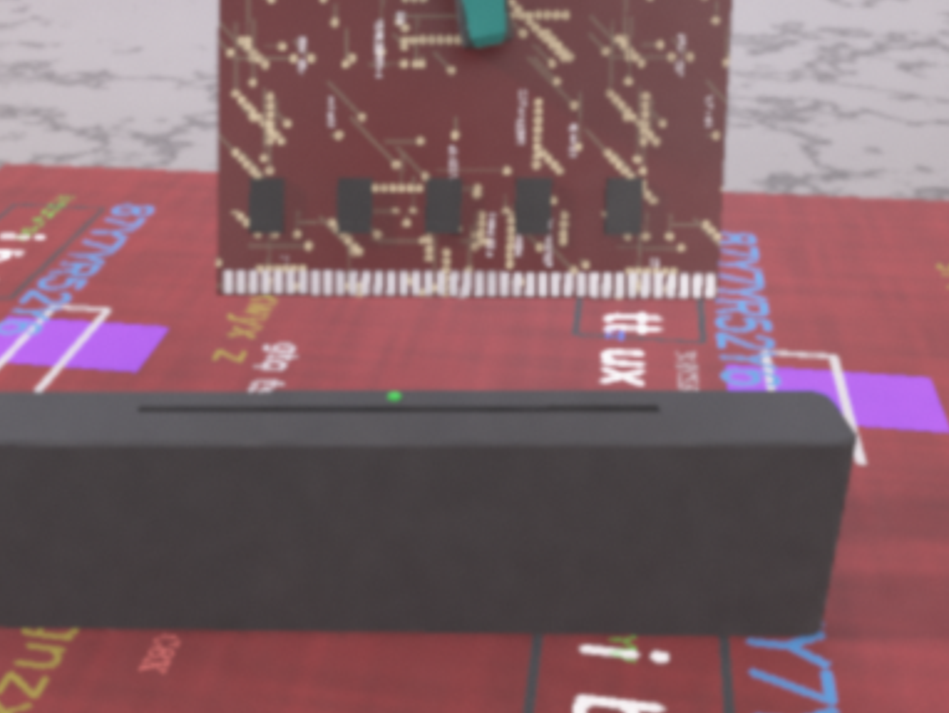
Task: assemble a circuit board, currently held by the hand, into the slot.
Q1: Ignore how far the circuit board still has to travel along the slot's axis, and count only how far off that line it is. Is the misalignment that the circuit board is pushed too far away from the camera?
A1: Yes
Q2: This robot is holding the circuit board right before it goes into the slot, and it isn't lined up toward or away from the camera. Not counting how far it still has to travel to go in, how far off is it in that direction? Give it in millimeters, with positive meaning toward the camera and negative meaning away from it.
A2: -17.4 mm
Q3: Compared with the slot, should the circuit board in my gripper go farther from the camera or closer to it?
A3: It should go closer to the camera.
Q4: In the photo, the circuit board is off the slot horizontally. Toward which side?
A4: The right side
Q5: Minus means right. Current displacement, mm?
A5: -10.2 mm
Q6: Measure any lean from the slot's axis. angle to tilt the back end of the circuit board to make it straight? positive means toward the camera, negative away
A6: +21°
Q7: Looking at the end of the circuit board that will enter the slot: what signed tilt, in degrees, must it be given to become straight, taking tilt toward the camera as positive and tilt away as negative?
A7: -21°
